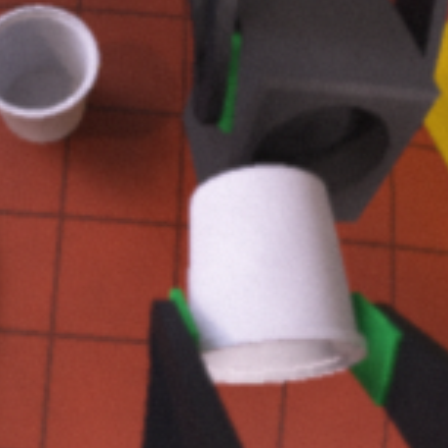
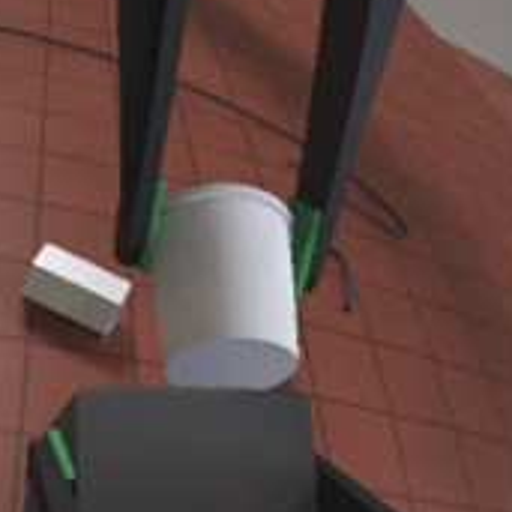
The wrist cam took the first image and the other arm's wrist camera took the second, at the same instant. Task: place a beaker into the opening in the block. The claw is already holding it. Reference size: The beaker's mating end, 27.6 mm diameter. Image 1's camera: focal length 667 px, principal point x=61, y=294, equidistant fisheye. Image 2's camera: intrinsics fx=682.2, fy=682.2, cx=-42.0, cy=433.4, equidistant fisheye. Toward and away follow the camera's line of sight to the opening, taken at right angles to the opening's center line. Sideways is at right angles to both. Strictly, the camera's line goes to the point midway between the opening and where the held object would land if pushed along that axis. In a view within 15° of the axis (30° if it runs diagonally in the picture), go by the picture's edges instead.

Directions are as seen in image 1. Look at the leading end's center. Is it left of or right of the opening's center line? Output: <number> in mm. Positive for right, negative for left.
-15

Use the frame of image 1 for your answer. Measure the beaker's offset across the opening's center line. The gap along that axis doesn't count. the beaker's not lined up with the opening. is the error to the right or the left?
to the left

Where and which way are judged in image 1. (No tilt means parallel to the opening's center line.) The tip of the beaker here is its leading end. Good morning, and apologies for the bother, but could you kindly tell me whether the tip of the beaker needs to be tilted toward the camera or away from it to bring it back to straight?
Away

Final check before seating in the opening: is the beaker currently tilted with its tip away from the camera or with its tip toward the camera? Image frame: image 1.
It is tilted with its tip 7° toward the camera.

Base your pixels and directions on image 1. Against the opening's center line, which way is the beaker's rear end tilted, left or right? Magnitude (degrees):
Left, 8°

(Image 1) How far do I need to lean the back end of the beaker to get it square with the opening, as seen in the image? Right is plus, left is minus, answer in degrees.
8°
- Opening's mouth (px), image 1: x=321, y=155
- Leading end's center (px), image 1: x=258, y=200
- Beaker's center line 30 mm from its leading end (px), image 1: x=272, y=346
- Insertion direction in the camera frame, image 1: [-0.06, -0.88, 0.47]
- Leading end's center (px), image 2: x=231, y=369
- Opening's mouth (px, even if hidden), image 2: x=167, y=409
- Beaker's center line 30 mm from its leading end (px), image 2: x=217, y=246
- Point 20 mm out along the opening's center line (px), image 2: x=160, y=309
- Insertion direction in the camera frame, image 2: [-0.01, 0.99, -0.16]
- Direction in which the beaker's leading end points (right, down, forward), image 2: [-0.07, 0.95, -0.32]
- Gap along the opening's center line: 9 mm
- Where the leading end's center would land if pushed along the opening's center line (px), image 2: x=234, y=414
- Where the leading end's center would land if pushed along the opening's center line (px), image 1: x=249, y=164
